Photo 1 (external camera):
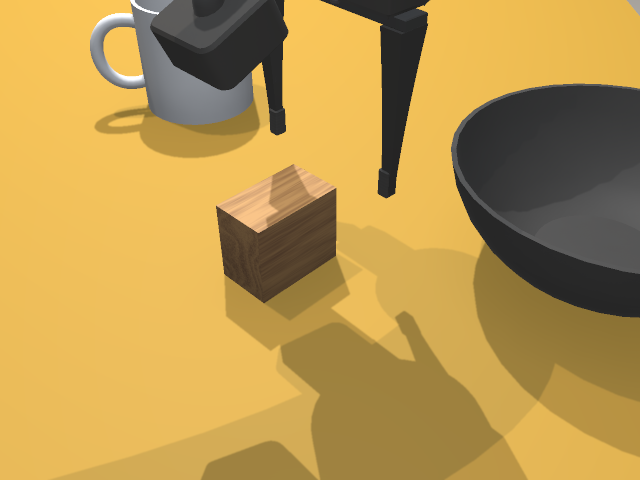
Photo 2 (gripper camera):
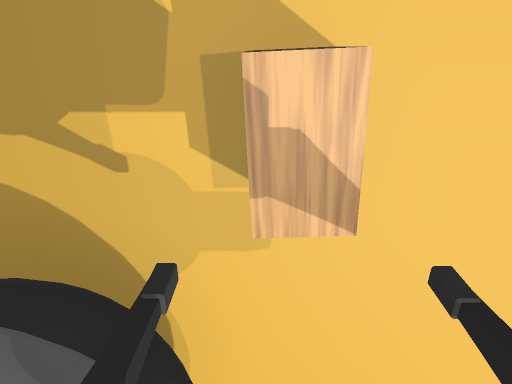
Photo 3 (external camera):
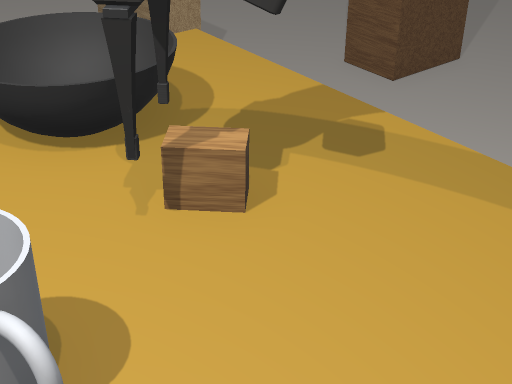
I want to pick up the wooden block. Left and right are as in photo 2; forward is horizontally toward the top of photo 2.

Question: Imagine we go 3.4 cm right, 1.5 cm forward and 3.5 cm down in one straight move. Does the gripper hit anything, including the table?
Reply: Yes.
